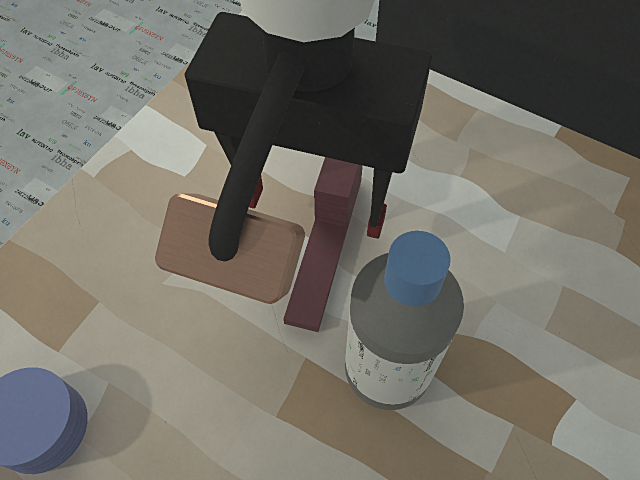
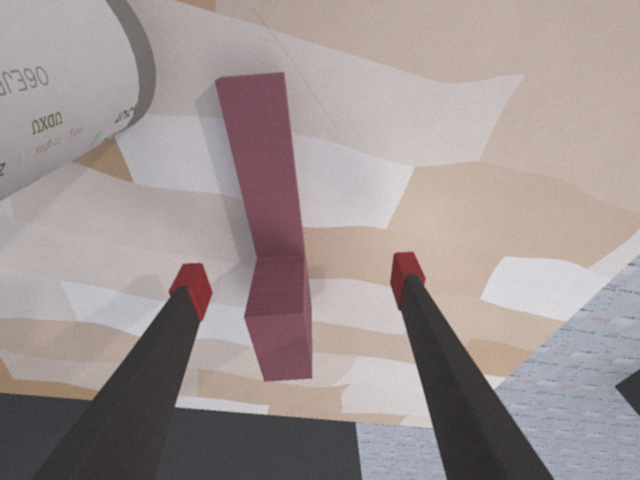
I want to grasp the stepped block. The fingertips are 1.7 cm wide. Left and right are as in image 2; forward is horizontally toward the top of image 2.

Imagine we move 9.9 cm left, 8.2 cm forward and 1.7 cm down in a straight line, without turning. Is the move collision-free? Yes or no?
No
